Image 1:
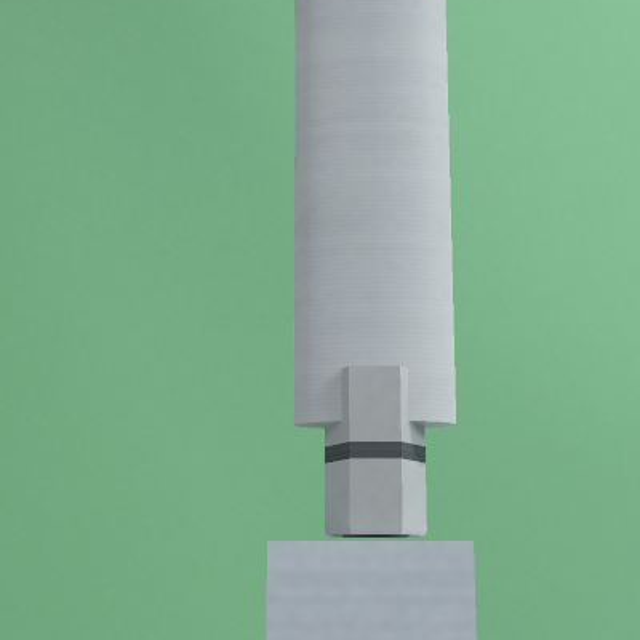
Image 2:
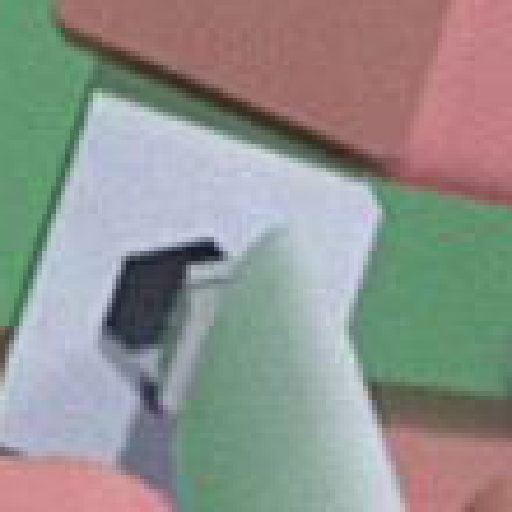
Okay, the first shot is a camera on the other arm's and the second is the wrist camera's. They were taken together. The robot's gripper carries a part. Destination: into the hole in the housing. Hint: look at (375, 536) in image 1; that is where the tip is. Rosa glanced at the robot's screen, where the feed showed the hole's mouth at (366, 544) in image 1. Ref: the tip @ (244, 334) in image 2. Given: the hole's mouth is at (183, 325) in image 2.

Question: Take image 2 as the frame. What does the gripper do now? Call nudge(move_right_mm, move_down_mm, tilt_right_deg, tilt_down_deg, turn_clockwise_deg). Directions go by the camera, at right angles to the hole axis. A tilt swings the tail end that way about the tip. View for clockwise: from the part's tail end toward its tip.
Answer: nudge(-2.0, -0.2, 0, 0, -2)
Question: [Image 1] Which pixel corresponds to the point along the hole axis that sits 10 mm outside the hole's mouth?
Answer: (365, 374)
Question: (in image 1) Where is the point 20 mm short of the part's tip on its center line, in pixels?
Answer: (372, 197)
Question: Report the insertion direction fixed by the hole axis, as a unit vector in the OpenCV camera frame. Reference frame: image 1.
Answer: [0.00, 0.97, -0.23]
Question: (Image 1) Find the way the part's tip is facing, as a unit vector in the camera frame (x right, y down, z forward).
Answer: [0.00, 0.97, -0.23]
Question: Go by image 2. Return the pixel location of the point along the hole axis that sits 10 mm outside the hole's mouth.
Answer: (186, 379)
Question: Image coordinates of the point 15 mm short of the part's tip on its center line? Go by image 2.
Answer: (257, 420)
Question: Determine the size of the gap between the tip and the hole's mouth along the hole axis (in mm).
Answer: 0.4
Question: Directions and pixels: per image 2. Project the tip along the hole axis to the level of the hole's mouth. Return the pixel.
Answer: (243, 332)
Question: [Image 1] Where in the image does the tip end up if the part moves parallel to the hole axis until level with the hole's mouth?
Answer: (375, 543)
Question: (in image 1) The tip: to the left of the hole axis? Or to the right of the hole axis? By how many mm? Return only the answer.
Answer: 0.5 mm right
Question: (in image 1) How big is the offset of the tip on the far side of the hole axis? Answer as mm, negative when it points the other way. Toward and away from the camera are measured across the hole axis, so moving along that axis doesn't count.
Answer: -2.0
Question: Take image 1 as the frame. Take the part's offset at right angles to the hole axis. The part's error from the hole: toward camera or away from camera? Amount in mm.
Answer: Toward camera, 2.0 mm.
